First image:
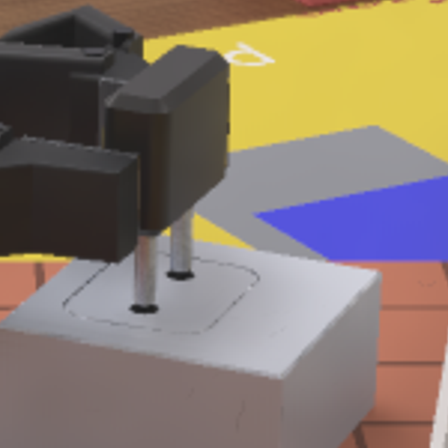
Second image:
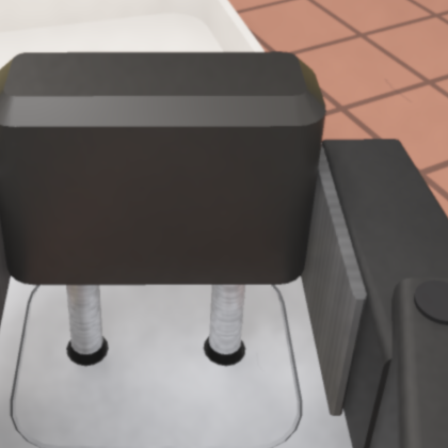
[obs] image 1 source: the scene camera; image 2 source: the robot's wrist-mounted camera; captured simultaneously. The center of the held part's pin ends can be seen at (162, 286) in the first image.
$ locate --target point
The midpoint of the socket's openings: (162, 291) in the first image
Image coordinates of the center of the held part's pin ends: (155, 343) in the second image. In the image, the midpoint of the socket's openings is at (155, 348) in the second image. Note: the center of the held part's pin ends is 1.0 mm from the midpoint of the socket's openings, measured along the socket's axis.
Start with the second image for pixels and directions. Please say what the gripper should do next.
It's lined up and straight, so push it straight in.
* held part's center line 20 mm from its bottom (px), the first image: (165, 190)
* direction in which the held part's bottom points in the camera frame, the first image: [-0.04, 0.91, 0.42]
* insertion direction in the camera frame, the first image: [-0.04, 0.91, 0.42]
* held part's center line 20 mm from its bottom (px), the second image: (155, 236)
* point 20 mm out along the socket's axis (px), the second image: (155, 242)
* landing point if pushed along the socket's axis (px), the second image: (155, 348)
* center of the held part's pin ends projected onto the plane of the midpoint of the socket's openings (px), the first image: (162, 291)
